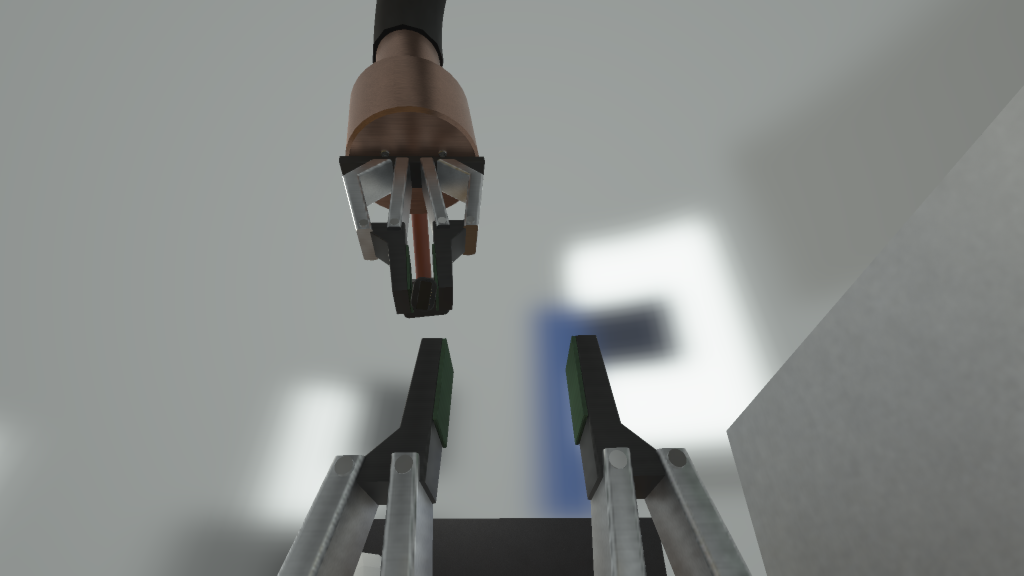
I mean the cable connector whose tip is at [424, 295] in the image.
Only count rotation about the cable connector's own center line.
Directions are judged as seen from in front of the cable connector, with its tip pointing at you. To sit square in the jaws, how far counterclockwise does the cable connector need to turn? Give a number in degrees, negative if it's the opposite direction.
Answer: 13

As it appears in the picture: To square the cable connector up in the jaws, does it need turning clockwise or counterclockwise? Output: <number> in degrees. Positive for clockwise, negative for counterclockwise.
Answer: -13

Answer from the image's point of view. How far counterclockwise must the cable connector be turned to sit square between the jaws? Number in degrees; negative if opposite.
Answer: 13
